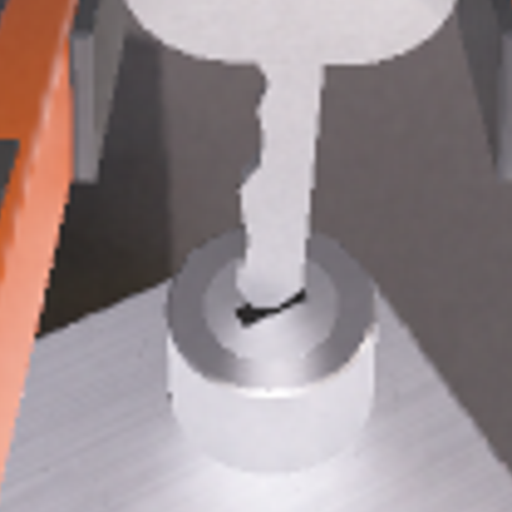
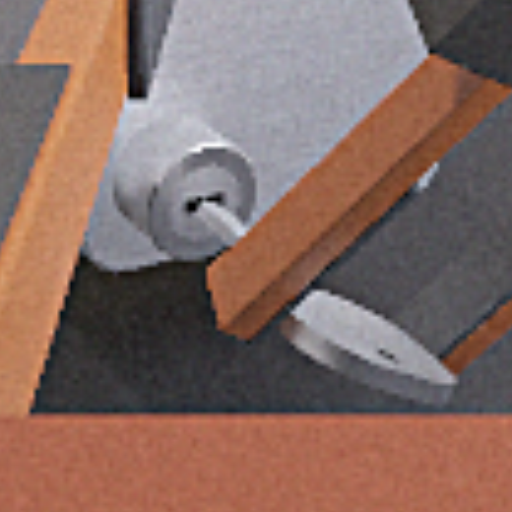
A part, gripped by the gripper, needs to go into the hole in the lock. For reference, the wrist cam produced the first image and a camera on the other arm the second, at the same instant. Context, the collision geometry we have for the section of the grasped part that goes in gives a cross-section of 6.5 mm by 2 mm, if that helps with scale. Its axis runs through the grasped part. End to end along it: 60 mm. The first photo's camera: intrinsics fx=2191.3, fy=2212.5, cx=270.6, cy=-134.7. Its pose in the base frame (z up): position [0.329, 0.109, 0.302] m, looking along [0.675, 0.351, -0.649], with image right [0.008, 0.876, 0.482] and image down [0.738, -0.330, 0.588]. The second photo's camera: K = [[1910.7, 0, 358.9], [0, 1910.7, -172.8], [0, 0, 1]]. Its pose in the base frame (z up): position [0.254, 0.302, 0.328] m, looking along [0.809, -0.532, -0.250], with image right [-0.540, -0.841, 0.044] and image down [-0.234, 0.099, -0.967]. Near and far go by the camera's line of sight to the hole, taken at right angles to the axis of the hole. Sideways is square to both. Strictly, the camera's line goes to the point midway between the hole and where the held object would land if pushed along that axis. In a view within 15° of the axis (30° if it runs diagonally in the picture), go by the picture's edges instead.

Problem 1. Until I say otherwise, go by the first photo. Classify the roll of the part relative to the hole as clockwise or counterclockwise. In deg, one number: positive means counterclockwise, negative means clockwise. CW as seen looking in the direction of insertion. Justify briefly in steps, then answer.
Across its tip, its midline runs from (254, 299) to (275, 299)
Matched to the hole, that would run from (255, 303) to (273, 295)
So it's rolled about 29° clockwise
=> -29
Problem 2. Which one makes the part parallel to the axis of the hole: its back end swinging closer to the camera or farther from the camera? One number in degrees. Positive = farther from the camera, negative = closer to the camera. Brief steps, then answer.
If it were straight, the part would be seen about 36° from end-on
It's seen about 37° from end-on
Its back end leans 37 - 36 = 1° farther from the camera, so its tip points closer to the camera
=> -1
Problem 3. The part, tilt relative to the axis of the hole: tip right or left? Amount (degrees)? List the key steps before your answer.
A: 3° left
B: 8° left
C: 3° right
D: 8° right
Tip at (264, 299)
30 mm back along its center line: (282, 79)
If it were straight, that would be at (261, 80)
The difference has a component of 21.0 px right
At about 11.91 px/mm, that's 21.0 / 11.91 = 1.8 mm
Its back end leans asin(1.8 / 30) = 3° that way, so its tip points left
=> A
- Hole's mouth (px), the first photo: (271, 304)
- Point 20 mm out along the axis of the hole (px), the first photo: (269, 164)
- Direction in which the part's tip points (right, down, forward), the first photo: [-0.05, 0.74, 0.67]
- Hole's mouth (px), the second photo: (204, 203)
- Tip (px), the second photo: (206, 207)
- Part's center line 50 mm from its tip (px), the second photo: (363, 348)
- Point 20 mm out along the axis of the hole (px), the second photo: (268, 255)
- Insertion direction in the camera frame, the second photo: [-0.54, -0.23, 0.81]
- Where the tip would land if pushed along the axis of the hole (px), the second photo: (206, 206)
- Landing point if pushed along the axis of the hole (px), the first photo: (264, 301)
